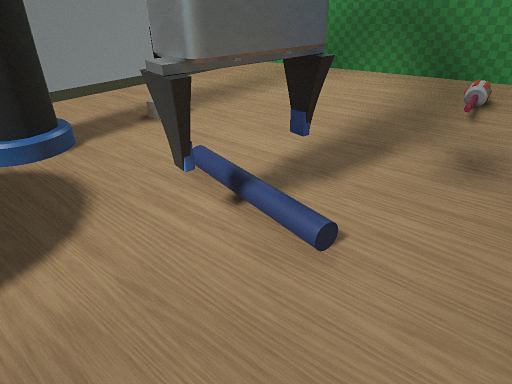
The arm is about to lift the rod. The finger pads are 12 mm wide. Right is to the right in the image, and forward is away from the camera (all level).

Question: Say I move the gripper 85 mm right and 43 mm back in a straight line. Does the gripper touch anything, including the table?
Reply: No
